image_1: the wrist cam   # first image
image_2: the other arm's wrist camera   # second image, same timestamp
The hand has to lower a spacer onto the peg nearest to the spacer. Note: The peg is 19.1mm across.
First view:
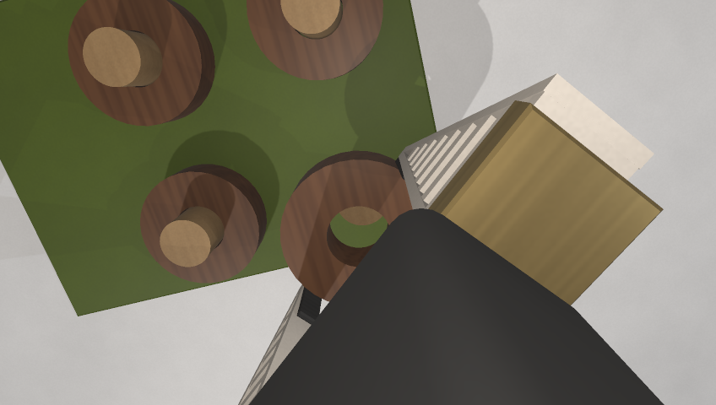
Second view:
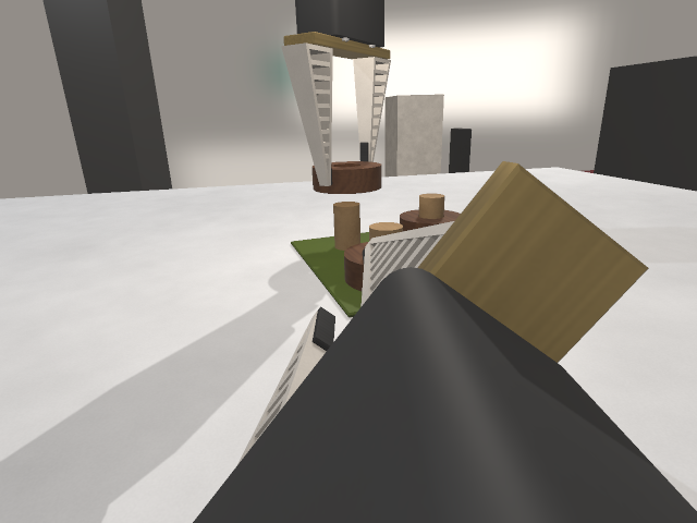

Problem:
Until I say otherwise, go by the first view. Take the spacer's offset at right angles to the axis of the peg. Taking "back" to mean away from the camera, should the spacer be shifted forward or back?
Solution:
forward

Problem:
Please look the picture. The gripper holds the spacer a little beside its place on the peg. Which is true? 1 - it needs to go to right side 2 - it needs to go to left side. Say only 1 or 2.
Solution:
1

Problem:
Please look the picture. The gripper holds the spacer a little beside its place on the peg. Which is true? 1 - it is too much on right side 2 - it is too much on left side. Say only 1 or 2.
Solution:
2
